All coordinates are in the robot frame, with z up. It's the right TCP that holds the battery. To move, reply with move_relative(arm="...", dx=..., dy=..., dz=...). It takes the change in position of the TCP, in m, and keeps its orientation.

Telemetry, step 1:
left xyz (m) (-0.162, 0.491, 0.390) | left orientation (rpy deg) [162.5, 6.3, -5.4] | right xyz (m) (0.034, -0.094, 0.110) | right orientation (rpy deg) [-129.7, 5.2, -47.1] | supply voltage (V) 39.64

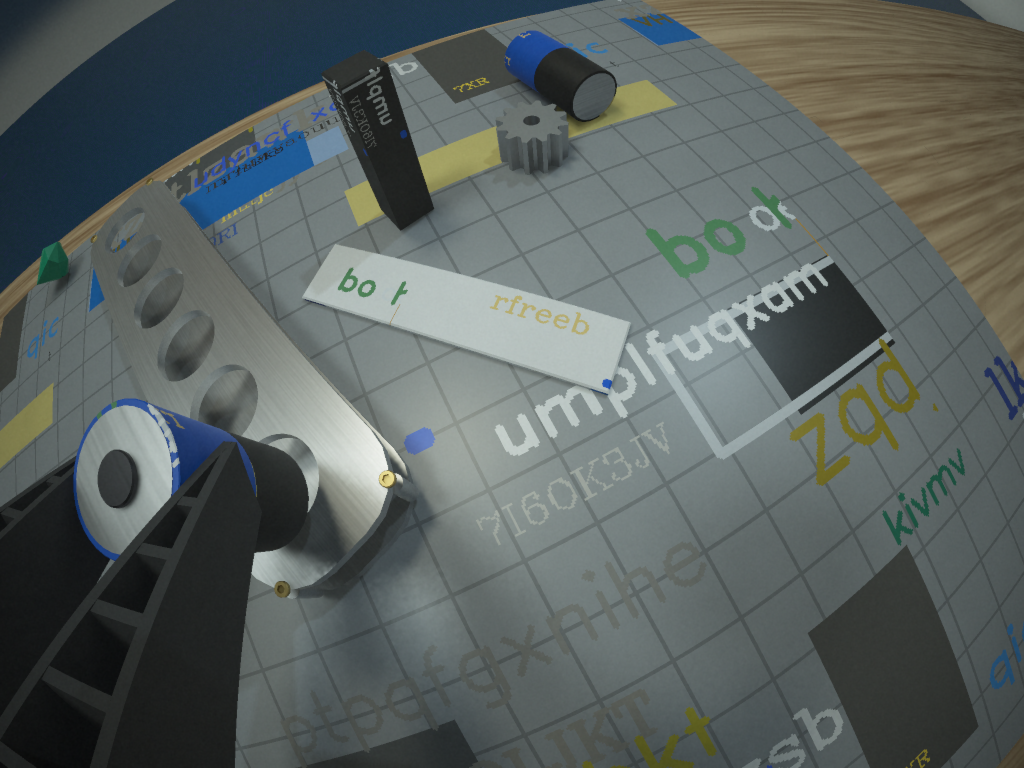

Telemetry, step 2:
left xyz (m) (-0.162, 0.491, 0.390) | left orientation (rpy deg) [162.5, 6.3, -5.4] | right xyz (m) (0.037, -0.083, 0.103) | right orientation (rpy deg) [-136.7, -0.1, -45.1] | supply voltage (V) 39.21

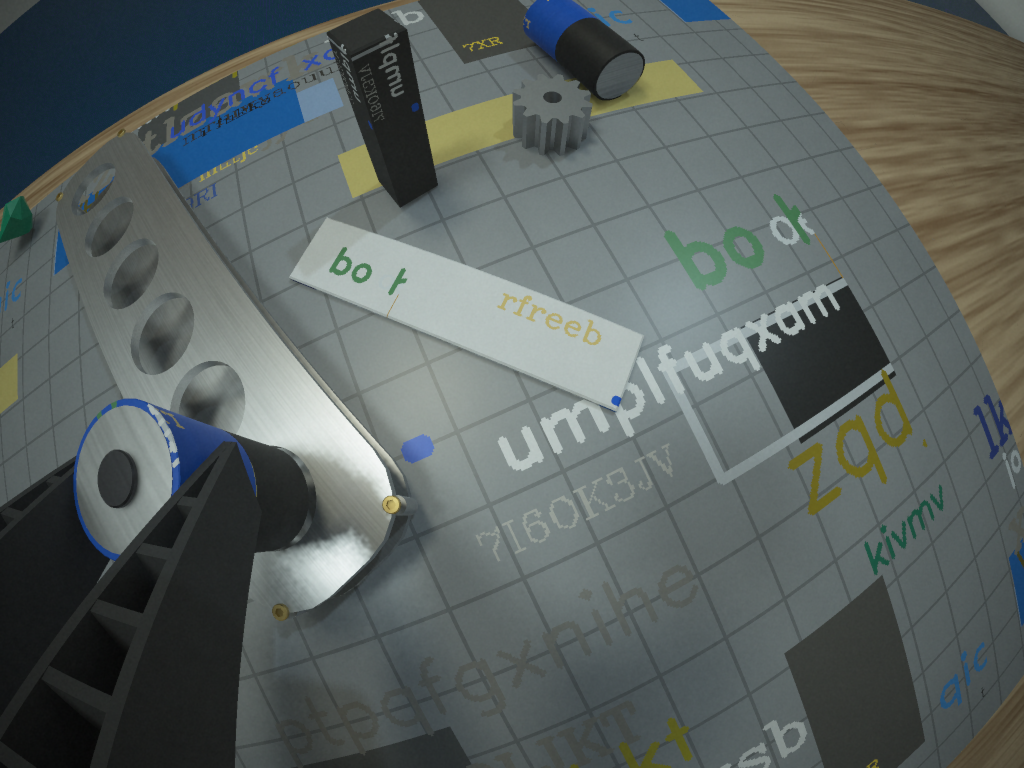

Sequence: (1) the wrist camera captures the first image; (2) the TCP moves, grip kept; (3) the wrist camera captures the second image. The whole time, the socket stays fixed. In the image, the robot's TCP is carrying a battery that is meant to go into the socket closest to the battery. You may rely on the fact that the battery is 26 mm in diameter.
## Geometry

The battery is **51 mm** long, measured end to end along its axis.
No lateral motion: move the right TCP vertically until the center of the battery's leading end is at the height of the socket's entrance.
move_relative(arm="right", dx=0.000, dy=0.000, dz=-0.003)
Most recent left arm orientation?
[162.5, 6.3, -5.4]
